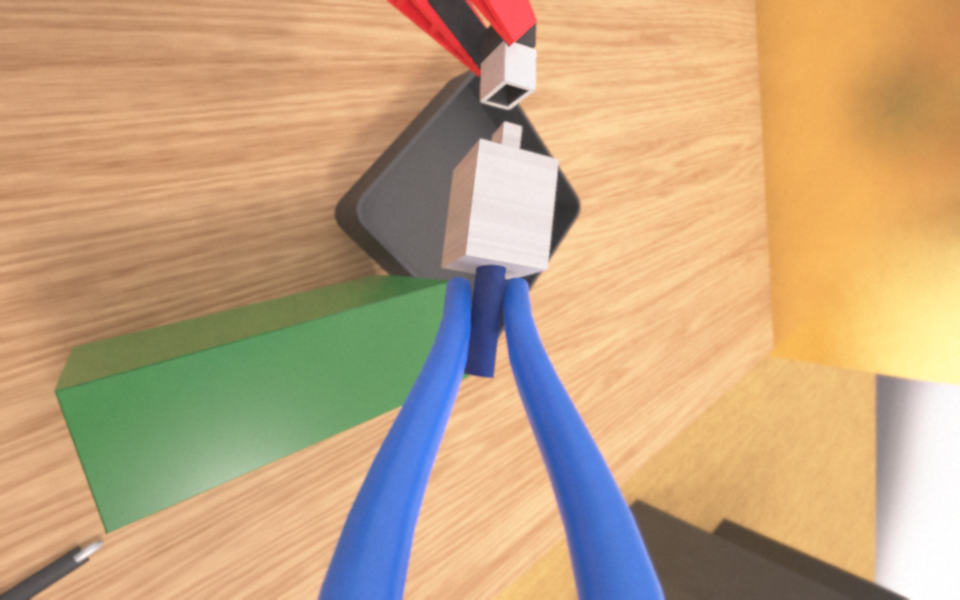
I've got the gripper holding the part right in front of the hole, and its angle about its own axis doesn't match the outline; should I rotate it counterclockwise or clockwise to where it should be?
Rotate it 9.0° clockwise.
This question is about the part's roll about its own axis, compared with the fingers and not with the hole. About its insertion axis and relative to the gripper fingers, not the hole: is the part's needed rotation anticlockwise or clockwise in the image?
anticlockwise
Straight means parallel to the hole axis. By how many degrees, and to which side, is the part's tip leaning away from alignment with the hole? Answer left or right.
5.1 degrees, right
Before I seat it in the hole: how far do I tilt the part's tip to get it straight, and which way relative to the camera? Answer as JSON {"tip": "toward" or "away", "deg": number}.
{"tip": "toward", "deg": 3.7}
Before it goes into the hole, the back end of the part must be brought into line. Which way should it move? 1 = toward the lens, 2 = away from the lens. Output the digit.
2
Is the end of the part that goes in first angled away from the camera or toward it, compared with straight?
away
